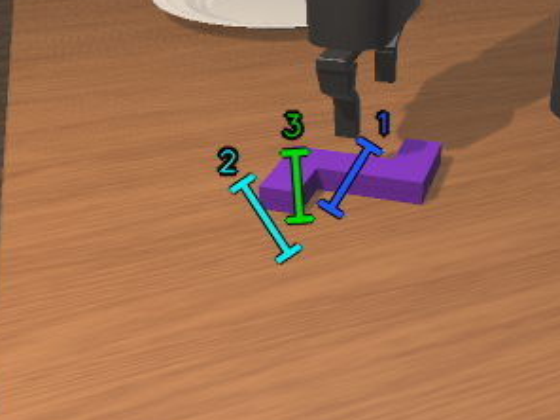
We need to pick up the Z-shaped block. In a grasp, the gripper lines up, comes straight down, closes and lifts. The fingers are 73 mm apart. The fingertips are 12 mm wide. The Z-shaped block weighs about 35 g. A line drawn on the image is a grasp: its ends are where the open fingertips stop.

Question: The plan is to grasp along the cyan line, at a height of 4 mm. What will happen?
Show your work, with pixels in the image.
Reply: Open fingertips: [242, 183] and [288, 253]
Way in: clear.
The fingers overlap it by 10 mm from their tips.
They meet a corner or a slope.
That's too steep for friction to hold.
Answer: It slips out as the fingers close.
